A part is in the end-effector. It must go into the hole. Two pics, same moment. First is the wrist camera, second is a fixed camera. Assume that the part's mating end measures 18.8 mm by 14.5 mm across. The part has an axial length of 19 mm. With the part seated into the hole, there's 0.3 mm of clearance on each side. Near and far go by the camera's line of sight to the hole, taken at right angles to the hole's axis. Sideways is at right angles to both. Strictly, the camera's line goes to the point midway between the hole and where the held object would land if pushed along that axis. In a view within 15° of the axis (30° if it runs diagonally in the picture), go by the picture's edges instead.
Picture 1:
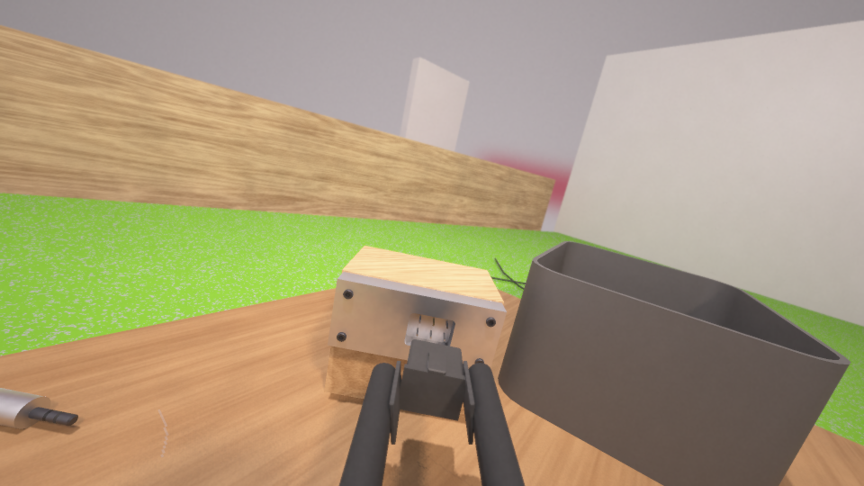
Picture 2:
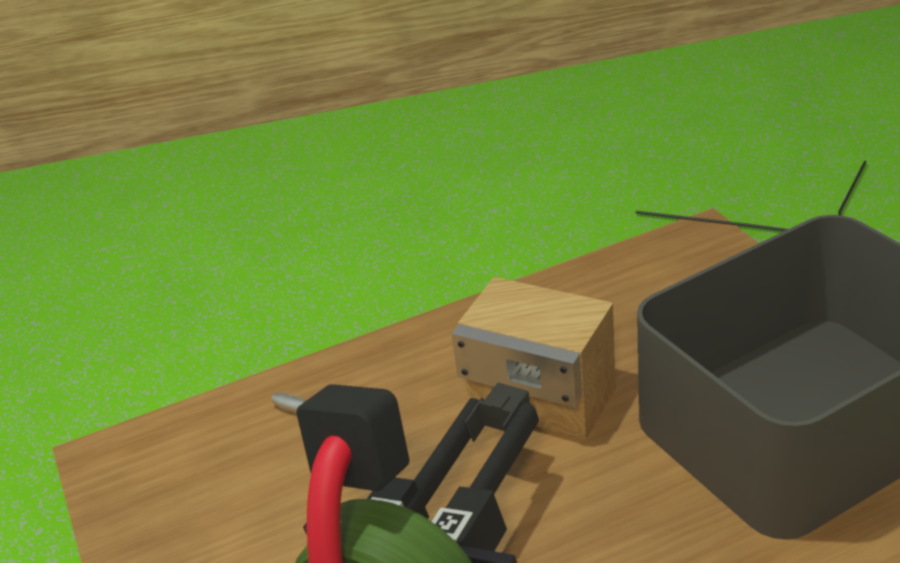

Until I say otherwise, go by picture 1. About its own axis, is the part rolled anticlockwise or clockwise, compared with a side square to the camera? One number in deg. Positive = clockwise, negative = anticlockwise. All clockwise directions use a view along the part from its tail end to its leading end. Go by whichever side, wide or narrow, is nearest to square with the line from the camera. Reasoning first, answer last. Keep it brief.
Across its leading end, its midline runs from (408, 355) to (457, 365)
Square to the camera, that would run from (408, 359) to (458, 361)
So it's rolled about 9° clockwise
=> +9
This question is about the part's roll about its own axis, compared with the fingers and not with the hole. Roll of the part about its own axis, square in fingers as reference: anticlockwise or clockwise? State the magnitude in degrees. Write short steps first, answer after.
Across its leading end, its midline runs from (408, 355) to (457, 365)
Square in the fingers, that would run from (408, 360) to (458, 360)
So it's rolled about 11° clockwise
=> clockwise, 11°
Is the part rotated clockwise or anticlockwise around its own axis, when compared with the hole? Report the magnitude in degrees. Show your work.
Across its leading end, its midline runs from (408, 355) to (457, 365)
Matched to the hole, that would run from (408, 355) to (457, 365)
So it's rolled about 0°
=> 0°
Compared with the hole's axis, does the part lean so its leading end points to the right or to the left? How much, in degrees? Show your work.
Leading end at (433, 360)
10 mm back along its center line: (432, 377)
If it were straight, that would be at (433, 377)
The difference has a component of 0.7 px to the left
At about 2.92 px/mm, that's 0.7 / 2.92 = 0.2 mm
Its tail end leans asin(0.2 / 10) = 1° that way, so its leading end points to the right
=> right, 1°
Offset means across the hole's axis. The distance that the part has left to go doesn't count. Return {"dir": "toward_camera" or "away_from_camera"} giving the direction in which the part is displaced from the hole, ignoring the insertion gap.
{"dir": "away_from_camera"}
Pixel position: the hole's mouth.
(429, 333)
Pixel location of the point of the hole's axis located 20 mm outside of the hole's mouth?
(428, 361)
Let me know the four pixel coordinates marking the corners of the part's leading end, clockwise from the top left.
(412, 338), (462, 348), (453, 382), (404, 372)
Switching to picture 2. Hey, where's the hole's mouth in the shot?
(523, 374)
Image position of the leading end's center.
(513, 396)
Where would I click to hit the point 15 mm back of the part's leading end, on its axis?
(500, 414)
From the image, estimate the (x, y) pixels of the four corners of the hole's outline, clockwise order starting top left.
(505, 358), (539, 367), (541, 389), (508, 380)
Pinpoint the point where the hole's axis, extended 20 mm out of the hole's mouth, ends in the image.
(507, 397)
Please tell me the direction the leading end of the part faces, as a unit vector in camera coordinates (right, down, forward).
[0.49, -0.54, 0.69]
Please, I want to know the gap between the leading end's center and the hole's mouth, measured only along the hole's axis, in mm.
16.3 mm
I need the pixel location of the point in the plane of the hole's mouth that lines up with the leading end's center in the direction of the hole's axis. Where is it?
(527, 377)
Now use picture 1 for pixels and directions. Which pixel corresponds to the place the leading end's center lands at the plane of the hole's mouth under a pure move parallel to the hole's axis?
(433, 337)
